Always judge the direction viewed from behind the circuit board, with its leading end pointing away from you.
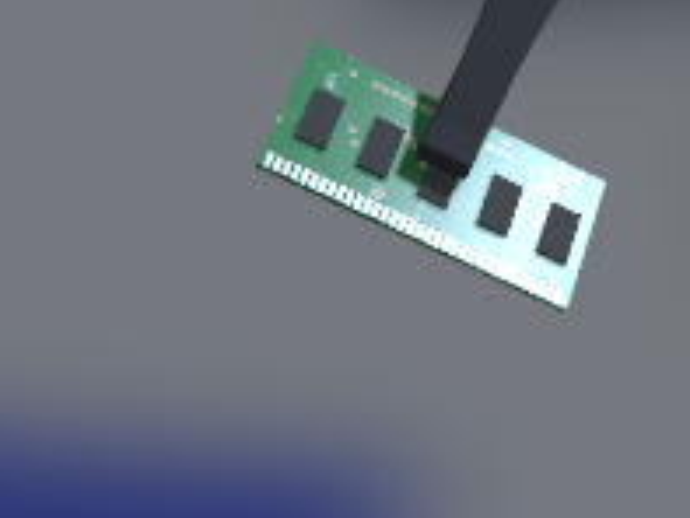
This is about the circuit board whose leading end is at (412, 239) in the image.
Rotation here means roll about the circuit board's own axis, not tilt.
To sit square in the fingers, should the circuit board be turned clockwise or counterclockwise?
clockwise
